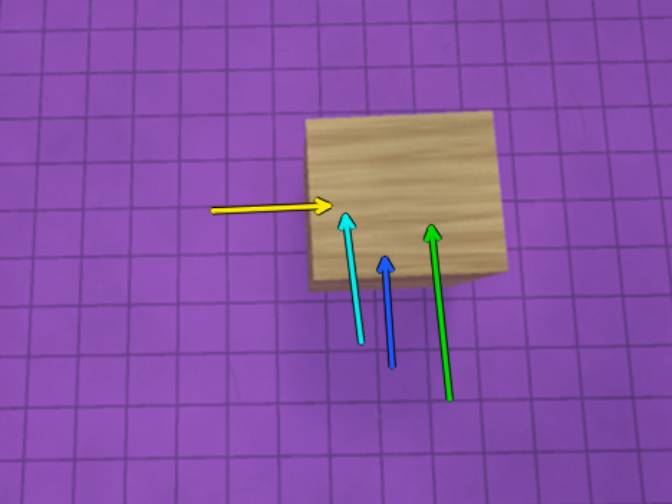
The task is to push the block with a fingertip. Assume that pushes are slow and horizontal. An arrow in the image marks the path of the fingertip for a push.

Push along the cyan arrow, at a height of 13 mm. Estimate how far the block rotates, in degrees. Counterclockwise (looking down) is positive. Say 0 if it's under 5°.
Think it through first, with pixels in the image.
The push goes from [361, 342] to [345, 216].
In the image, it goes mostly up.
The center of mass is at [388, 213]. Projected to the push's height, it's at [381, 221].
The push's line passes left of the center of mass.
Pushing up, left of the center of mass, turns it clockwise.
Answer: -37
